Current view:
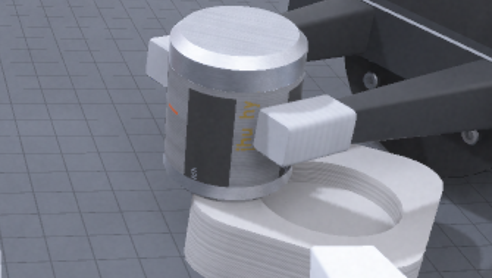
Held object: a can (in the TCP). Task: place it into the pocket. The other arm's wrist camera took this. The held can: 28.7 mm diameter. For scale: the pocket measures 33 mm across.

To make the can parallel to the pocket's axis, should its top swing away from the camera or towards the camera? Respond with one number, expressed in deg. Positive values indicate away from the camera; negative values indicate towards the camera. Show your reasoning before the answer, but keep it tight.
Leading end at [226, 171]
30 mm back along its center line: [237, 51]
If it were straight, that would be at [247, 47]
The difference has a component of 4.3 px towards the camera
At about 1.76 px/mm, that's 4.3 / 1.76 = 2.4 mm
Its top leans asin(2.4 / 30) = 5° that way, so its leading end points away from the camera
=> 5
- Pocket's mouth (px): [329, 196]
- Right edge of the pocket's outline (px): [403, 210]
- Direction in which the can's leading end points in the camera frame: [-0.03, 0.83, 0.55]
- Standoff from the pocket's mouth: 1.4 mm
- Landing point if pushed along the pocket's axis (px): [226, 177]
